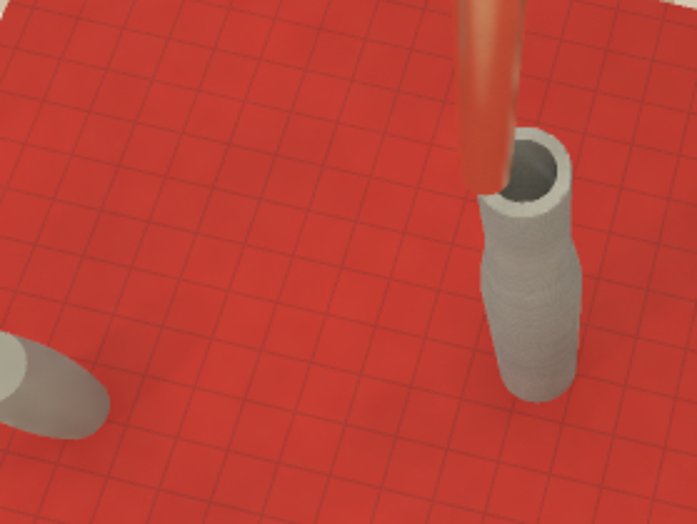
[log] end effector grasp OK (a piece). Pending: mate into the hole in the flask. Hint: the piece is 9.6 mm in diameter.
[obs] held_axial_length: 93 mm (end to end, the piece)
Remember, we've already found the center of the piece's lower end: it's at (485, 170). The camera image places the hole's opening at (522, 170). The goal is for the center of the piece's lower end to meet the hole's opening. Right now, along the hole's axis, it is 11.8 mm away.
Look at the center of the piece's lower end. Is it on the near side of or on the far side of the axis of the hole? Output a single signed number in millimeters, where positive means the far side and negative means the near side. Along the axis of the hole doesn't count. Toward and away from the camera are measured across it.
-4.4
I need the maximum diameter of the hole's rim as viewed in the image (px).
69
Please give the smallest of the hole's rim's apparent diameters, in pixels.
63
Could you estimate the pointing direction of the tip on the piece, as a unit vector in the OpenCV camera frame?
[-0.10, 0.24, 0.97]
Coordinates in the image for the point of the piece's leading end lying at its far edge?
(482, 145)
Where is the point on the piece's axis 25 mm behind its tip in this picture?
(486, 107)
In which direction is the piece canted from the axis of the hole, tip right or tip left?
Left
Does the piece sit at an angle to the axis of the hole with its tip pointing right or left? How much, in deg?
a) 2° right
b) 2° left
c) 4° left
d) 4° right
c
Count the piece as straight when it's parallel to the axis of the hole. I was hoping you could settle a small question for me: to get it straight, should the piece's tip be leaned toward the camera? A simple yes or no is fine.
Yes
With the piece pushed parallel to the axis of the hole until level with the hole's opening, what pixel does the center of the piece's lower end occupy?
(489, 196)
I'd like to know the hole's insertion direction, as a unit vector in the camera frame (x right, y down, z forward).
[-0.02, 0.27, 0.96]
